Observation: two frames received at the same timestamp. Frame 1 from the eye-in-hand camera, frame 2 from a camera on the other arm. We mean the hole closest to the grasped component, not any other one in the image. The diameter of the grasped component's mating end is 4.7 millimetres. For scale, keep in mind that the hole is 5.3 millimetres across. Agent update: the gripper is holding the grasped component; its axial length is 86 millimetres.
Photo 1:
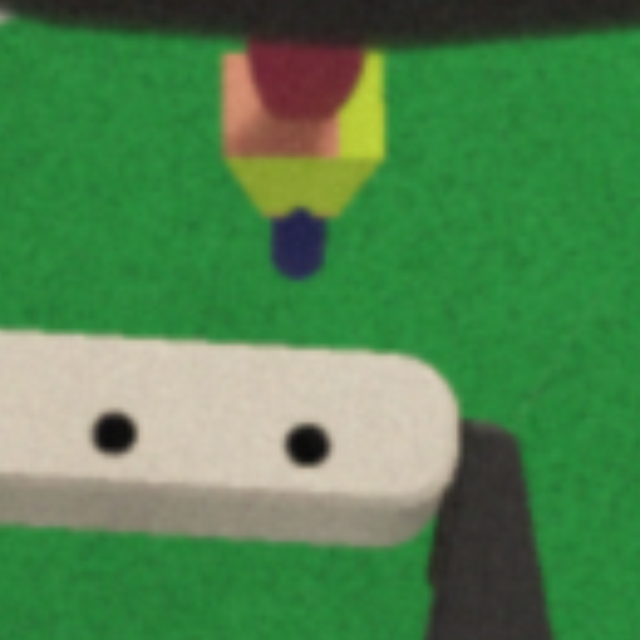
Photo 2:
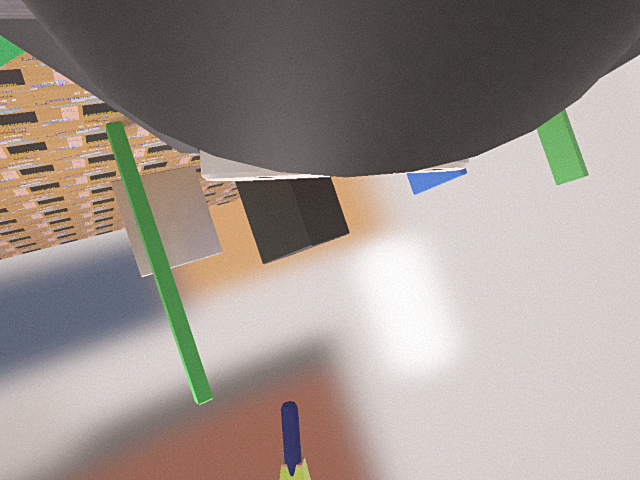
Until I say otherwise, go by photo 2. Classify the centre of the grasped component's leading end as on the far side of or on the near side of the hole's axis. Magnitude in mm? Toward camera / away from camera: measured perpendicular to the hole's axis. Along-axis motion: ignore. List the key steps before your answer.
Photo 2: tip at [289, 403], hole at [264, 177]
Photo 1: tip at [297, 258], hole at [307, 445]
Let g be the gap along the axis, d the offset away from photo 2's camera, and s the offset to the right in photo 2
s ≈ 3.5 mm
In photo 2 it looks 60.3 mm out along the axis: 1.0 g + 0.06 d = 60.3
In photo 1 it looks 15.3 mm out along the axis: 0.29 g + 0.95 d + 0.08 s = 15.3
Solving: g = 60.5 mm, d = -2.6 mm
So: 2.6 mm to the near side

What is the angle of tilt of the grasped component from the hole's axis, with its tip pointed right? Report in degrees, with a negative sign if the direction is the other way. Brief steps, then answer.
Tip at [289, 403]
10 mm back along its center line: [291, 440]
If it were straight, that would be at [290, 439]
The difference has a component of 0.8 px right
At about 3.72 px/mm, that's 0.8 / 3.72 = 0.2 mm
Its rear end leans asin(0.2 / 10) = 1° that way, so its tip points left
So: -1

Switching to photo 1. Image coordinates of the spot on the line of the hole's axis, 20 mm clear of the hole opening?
[317, 390]

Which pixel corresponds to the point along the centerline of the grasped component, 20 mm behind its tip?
[300, 172]

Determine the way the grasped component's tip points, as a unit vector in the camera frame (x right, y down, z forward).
[0.03, 0.29, 0.96]

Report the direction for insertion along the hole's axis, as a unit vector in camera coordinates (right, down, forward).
[0.00, 0.33, 0.94]

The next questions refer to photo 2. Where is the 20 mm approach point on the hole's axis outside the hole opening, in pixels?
[268, 253]

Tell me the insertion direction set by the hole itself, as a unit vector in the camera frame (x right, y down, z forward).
[-0.04, -1.00, -0.09]

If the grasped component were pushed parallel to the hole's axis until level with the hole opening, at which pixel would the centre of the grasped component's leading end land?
[278, 176]

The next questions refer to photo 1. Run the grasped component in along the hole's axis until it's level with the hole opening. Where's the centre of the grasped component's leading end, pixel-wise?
[271, 457]

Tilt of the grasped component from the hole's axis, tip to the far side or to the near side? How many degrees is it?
3° to the far side

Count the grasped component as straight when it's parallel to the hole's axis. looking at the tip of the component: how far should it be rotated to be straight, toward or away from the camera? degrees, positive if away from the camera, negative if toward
-3°

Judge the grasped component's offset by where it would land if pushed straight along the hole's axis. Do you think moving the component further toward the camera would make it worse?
Yes

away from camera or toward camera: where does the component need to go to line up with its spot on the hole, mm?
away from camera, 2.1 mm
